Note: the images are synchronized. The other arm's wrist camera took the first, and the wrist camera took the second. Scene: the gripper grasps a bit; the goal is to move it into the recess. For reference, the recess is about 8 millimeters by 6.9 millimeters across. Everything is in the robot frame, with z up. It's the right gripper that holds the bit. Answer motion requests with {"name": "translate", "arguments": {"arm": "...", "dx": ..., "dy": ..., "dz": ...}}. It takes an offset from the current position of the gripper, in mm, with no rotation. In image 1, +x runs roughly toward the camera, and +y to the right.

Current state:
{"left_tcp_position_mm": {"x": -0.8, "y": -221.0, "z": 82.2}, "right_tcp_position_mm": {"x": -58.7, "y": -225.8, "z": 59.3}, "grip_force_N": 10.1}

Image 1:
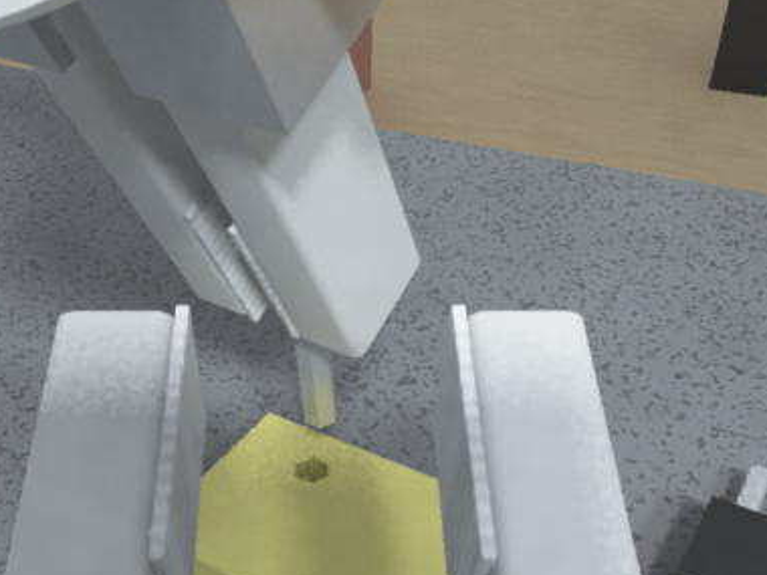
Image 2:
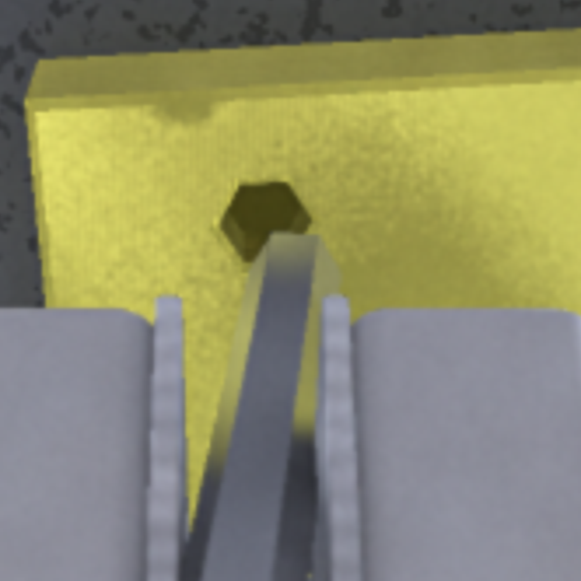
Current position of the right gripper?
{"x": -58.7, "y": -225.8, "z": 59.3}

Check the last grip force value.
10.1 N
